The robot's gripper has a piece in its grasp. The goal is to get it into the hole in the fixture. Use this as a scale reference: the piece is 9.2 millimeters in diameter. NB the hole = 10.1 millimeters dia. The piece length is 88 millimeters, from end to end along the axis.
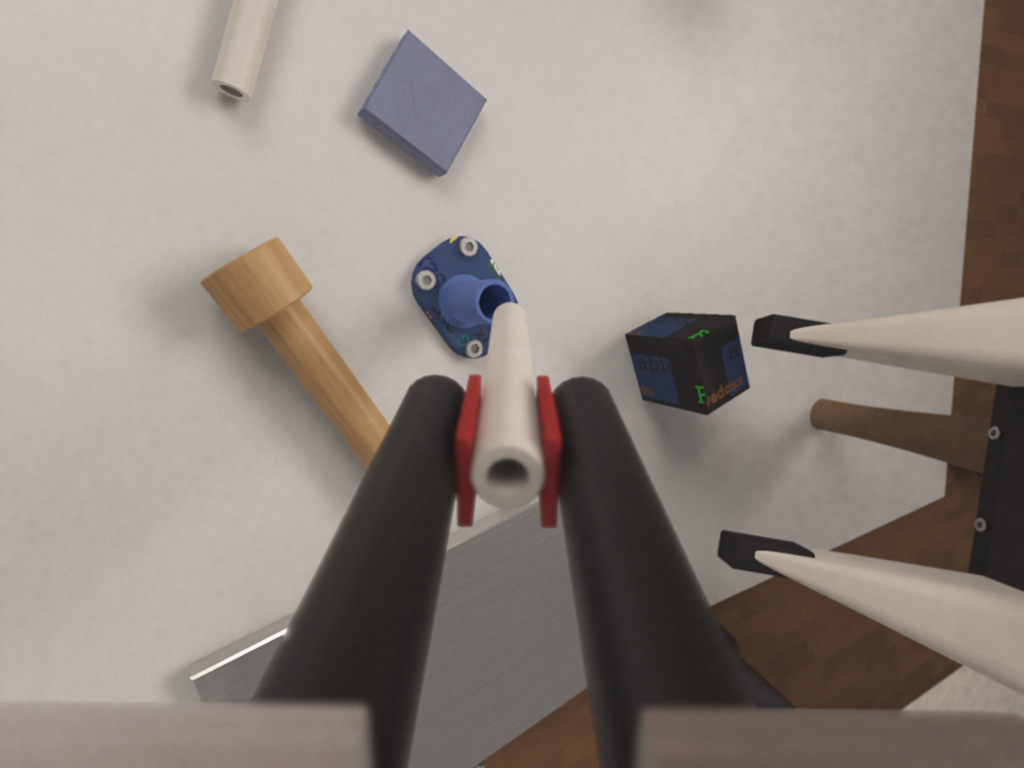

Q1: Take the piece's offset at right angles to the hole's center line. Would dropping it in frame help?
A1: No

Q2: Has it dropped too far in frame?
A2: Yes

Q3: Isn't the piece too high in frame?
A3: No

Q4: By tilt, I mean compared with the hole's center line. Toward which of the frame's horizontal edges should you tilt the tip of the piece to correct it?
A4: Toward the bottom edge

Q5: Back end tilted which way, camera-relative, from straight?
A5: Toward the camera.
